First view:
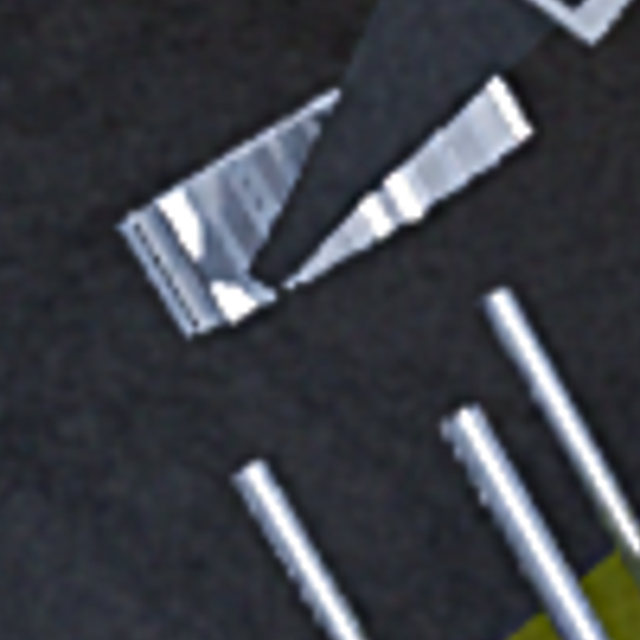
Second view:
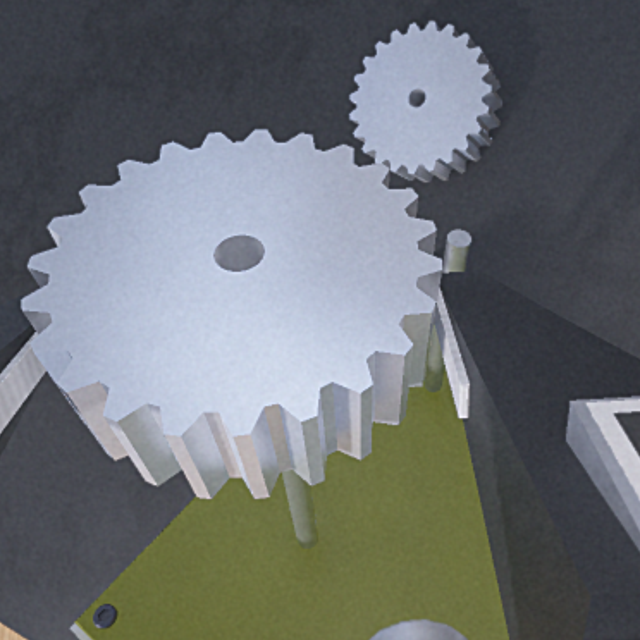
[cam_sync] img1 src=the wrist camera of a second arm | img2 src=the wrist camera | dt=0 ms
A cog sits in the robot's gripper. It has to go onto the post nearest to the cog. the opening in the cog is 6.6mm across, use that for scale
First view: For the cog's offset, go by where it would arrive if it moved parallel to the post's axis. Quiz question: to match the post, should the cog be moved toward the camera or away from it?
Away from it
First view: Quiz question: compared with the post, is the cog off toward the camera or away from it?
Toward it
